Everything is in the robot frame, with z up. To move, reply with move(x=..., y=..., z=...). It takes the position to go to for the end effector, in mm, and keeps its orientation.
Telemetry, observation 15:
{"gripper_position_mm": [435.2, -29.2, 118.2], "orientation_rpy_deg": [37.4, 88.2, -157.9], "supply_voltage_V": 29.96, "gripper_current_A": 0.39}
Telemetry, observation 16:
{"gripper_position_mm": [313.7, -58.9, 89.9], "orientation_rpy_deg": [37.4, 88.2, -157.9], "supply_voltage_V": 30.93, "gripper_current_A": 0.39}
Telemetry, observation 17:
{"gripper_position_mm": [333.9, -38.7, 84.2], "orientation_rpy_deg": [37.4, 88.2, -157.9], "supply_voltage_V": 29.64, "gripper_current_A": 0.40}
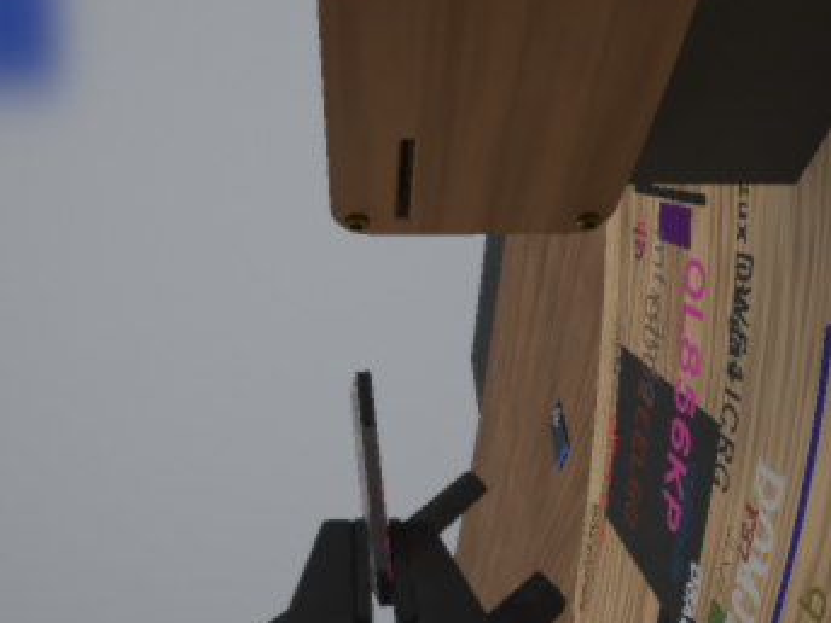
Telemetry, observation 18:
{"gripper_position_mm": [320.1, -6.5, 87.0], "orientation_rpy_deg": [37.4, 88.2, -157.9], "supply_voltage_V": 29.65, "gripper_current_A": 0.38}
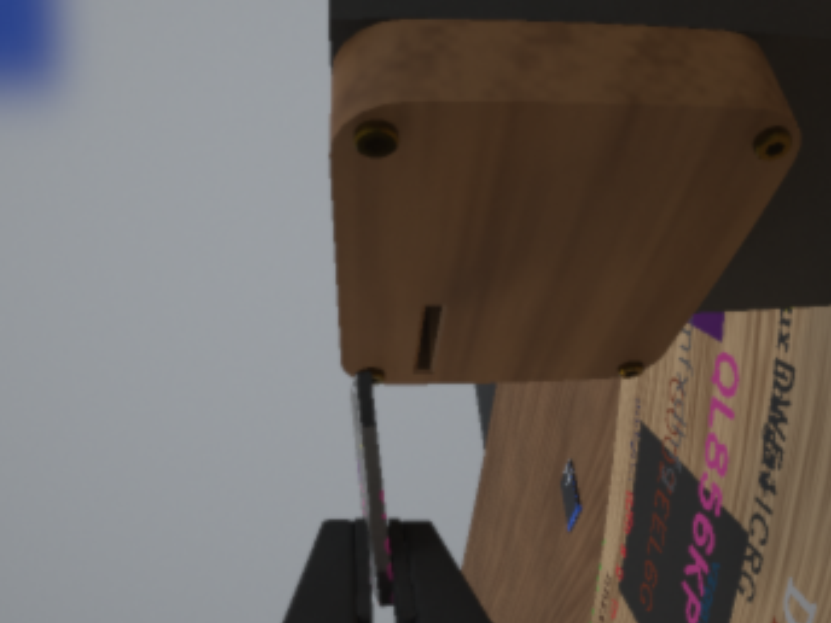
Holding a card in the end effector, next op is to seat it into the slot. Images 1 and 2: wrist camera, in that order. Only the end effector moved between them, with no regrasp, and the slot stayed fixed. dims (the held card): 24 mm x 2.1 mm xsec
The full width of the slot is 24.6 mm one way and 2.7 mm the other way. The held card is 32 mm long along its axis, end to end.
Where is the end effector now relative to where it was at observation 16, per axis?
[6.4, 52.4, -2.9]
